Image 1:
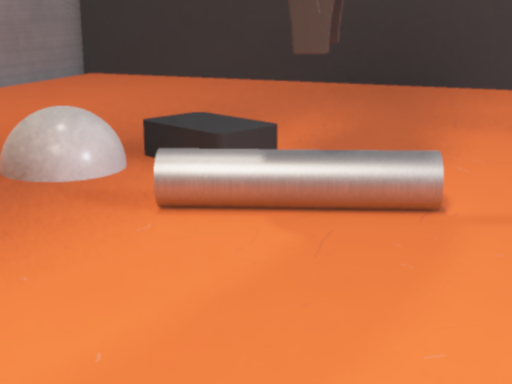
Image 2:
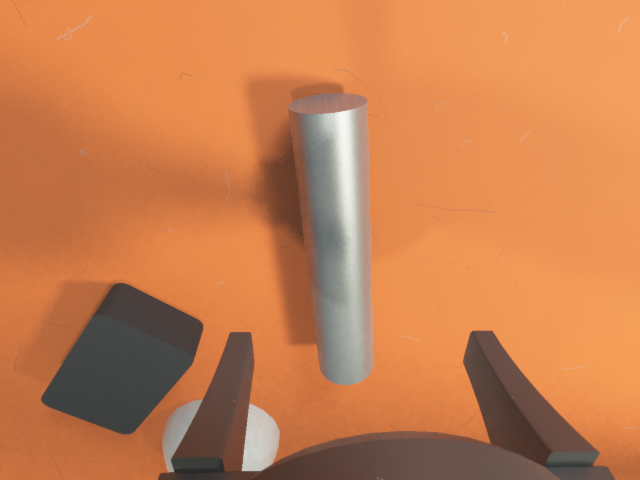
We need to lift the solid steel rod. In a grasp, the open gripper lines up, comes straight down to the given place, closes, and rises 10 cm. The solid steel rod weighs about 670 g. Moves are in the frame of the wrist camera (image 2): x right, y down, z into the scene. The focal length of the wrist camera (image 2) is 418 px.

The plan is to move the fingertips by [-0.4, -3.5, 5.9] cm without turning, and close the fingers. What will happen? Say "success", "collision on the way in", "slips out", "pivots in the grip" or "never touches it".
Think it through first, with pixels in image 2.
Open fingertips: [264, 235] and [410, 234]
Their height above the table: 0.9 cm
Way in: clear.
The fingers overlap it by 2.0 cm from their tips.
Width at the pads: 2.9 cm
Once gripped, the pads press on it about 5° from head-on.
Weight: about 670 g
Center of mass: [338, 257], 0.8 cm horizontally from the middle of where it's gripped
The pads can hold that.
Answer: success
